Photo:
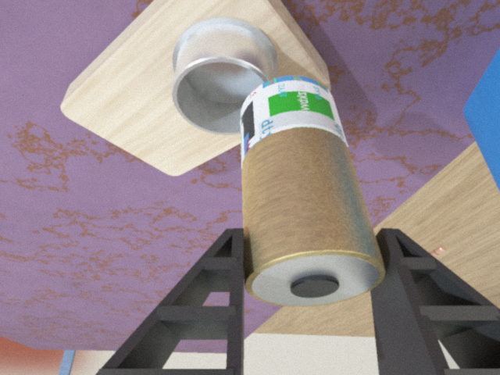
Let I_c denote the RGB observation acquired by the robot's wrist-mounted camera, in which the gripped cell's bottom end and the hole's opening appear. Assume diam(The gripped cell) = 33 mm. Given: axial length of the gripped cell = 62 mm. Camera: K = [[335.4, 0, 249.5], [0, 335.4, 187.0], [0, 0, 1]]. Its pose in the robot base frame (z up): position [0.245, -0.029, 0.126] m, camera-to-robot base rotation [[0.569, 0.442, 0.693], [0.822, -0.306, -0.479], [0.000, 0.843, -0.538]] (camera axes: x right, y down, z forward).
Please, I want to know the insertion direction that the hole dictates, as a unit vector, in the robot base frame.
[0.00, 0.00, -1.00]
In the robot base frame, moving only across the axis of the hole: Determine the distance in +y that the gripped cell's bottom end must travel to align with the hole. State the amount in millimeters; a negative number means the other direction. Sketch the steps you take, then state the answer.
Move right ≈ -22.6 mm, along [0.55, 0.83, 0.00]
Move away from the camera ≈ -0.2 mm, along [0.83, -0.55, 0.00]
y: -22.6 × 0.83 + -0.2 × -0.55 = -18.6 mm
Final answer: -18.6
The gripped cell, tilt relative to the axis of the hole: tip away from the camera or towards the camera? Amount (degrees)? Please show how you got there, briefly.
If it were straight, the gripped cell would be seen about 46° from end-on
It's seen about 41° from end-on
Its tail end leans 46 - 41 = 5° towards the camera, so its tip points away from the camera
Final answer: 5° away
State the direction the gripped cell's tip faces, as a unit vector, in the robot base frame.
[0.06, -0.09, -0.99]
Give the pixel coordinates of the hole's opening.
(223, 101)
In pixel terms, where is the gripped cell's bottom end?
(287, 116)
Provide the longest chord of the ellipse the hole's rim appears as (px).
94
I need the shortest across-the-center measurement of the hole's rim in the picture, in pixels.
70
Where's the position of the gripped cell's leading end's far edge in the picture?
(284, 149)
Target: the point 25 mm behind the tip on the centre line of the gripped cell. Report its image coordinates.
(295, 170)
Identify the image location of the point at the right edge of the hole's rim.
(270, 100)
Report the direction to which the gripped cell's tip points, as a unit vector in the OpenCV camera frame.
[-0.04, -0.78, 0.62]
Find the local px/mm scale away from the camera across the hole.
2.1
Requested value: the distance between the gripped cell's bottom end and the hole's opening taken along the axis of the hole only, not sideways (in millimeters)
7.6
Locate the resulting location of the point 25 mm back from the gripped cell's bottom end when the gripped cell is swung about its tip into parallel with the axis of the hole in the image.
(292, 175)
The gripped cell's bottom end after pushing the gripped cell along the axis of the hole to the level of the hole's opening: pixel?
(286, 101)
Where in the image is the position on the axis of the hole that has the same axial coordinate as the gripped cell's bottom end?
(222, 116)
